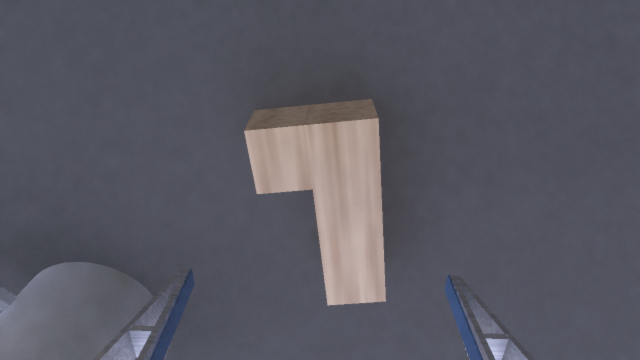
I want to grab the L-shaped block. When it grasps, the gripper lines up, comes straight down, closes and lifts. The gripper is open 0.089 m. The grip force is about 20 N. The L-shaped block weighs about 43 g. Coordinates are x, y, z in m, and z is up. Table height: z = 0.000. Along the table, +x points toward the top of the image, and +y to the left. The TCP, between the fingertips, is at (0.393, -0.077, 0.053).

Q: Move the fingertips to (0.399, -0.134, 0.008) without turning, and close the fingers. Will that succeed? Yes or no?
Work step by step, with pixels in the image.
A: Open fingertips: (348, 197) and (550, 202)
Their height above the table: 0.008 m
Way in: a finger hits the L-shaped block at (348, 223).
Answer: No

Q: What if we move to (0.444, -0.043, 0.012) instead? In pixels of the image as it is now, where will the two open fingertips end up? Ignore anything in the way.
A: (117, 100) and (348, 105)
